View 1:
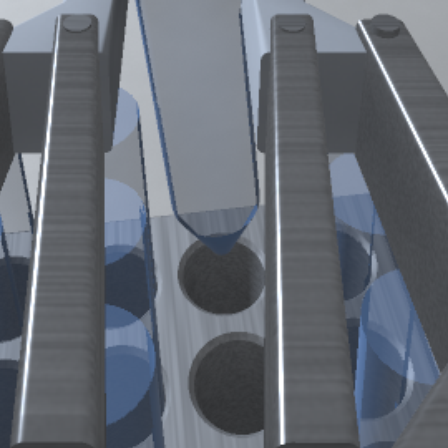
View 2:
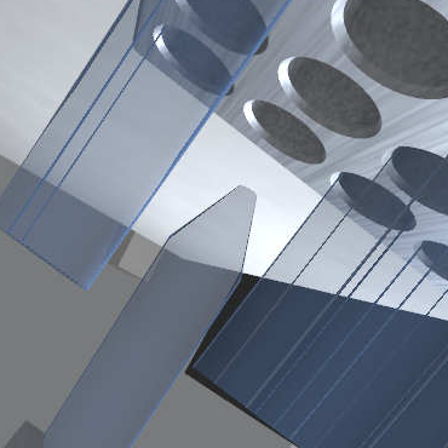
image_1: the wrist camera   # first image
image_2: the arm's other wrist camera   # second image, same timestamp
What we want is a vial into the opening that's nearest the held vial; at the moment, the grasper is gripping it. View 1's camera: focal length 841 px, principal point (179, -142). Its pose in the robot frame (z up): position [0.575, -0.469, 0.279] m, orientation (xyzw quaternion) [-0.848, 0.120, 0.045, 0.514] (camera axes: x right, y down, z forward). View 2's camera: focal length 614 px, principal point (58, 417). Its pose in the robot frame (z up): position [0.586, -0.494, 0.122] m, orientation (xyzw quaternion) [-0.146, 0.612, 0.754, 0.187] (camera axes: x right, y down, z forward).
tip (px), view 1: (221, 245)
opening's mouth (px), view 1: (223, 272)
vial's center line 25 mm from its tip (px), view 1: (213, 185)
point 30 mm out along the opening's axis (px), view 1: (220, 199)
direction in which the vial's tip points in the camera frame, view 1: [0.11, 0.85, 0.52]
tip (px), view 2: (247, 191)
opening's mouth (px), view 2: (284, 133)
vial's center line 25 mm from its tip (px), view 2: (195, 272)
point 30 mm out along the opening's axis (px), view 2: (214, 227)
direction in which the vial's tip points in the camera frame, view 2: [0.53, -0.84, -0.14]
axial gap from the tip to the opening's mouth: 18.8 mm
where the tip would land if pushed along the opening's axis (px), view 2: (292, 130)
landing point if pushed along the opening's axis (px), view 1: (223, 290)
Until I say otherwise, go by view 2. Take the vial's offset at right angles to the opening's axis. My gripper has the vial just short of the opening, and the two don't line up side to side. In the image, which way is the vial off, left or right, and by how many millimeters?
Right, 1.4 mm
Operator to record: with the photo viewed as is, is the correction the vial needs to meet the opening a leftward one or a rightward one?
Leftward
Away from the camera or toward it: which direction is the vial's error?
Toward the camera.
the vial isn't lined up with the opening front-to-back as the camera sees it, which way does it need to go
back, away from the camera
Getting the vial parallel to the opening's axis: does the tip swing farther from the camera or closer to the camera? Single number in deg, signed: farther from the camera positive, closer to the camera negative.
-3
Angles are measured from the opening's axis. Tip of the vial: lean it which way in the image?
Right
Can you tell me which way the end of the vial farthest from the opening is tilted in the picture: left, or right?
Right
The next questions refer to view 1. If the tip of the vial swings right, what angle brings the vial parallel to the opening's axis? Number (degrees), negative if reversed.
-3
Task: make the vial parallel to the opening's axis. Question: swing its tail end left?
no
